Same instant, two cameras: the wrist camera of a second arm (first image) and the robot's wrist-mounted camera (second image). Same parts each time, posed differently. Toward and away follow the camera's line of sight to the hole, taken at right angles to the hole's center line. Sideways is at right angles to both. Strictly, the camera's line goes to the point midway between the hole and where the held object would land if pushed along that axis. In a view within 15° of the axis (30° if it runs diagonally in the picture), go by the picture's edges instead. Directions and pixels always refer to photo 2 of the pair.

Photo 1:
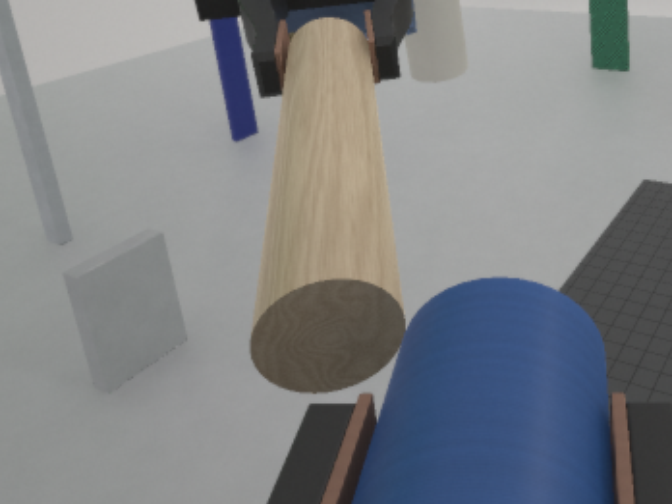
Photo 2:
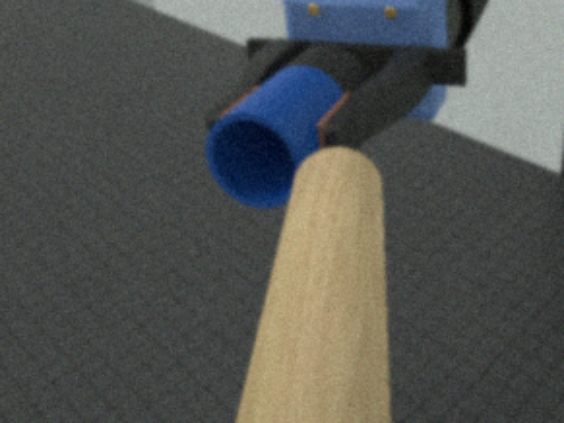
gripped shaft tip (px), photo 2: [338, 188]
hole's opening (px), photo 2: [253, 161]
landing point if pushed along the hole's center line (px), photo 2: [345, 177]
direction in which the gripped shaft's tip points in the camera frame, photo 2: [-0.01, -0.31, 0.95]
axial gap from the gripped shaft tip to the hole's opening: 7 mm

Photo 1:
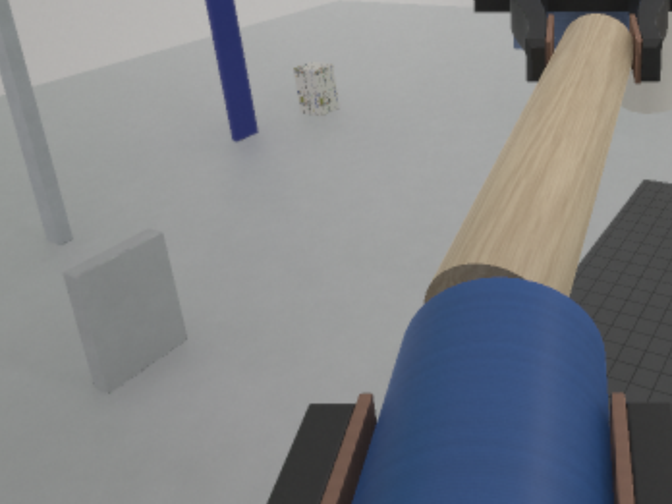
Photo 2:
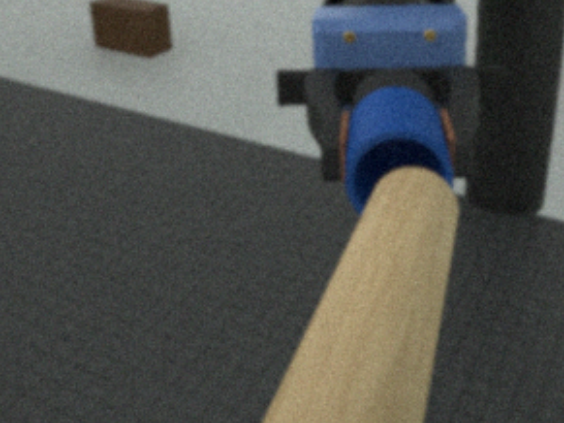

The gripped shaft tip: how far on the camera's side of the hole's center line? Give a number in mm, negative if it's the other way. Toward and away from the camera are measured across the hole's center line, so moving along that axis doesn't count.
-3
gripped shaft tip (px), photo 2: [414, 208]
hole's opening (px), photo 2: [399, 181]
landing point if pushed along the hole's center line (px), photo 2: [411, 189]
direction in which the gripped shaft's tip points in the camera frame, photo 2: [0.19, -0.25, 0.95]
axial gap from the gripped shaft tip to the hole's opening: 12 mm

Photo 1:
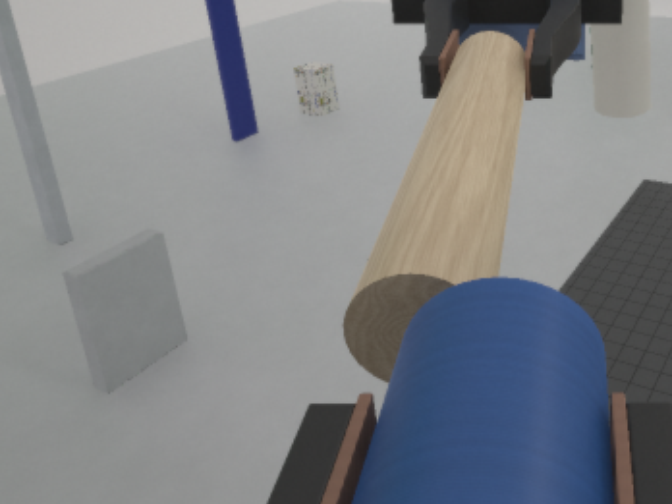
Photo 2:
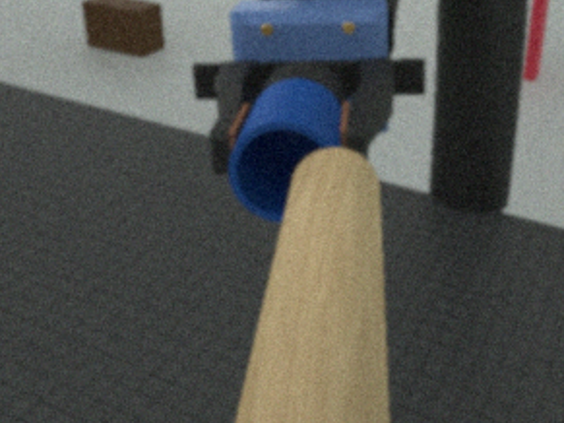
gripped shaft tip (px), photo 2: [335, 188]
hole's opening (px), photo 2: [283, 173]
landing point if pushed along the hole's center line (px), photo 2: [336, 176]
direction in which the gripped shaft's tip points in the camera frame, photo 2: [-0.01, -0.31, 0.95]
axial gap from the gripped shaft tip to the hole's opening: 7 mm

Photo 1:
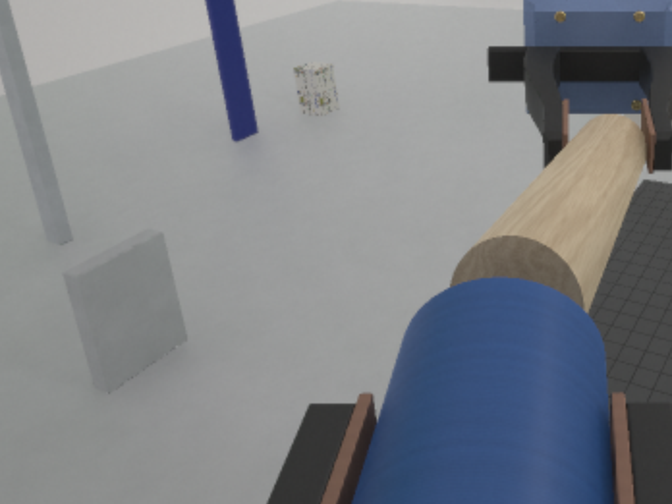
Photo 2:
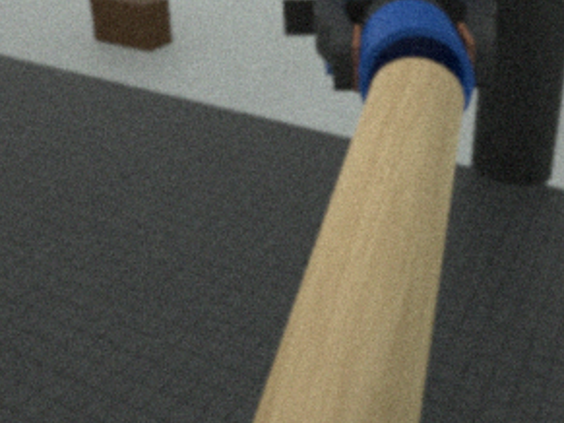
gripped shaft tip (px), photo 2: [416, 98]
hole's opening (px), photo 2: [416, 83]
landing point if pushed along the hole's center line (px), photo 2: [413, 84]
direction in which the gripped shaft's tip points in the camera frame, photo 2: [0.19, -0.55, 0.82]
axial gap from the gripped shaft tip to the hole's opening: 13 mm

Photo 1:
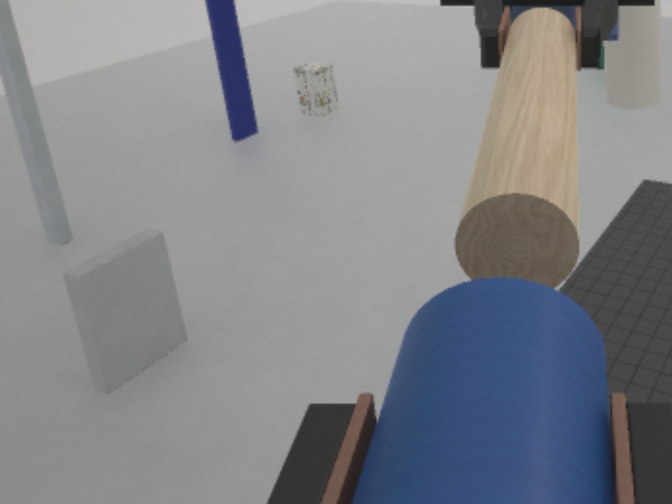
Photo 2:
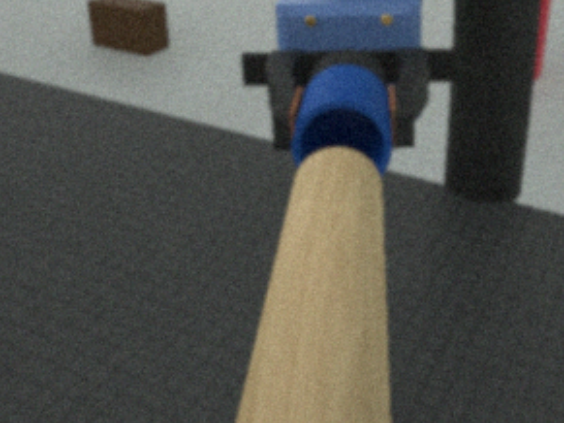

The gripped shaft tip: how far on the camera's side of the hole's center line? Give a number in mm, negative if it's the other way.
0
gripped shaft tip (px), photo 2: [338, 188]
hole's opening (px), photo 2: [342, 148]
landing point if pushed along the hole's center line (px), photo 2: [342, 148]
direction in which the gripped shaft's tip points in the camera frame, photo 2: [-0.01, -0.31, 0.95]
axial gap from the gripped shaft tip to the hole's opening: 29 mm
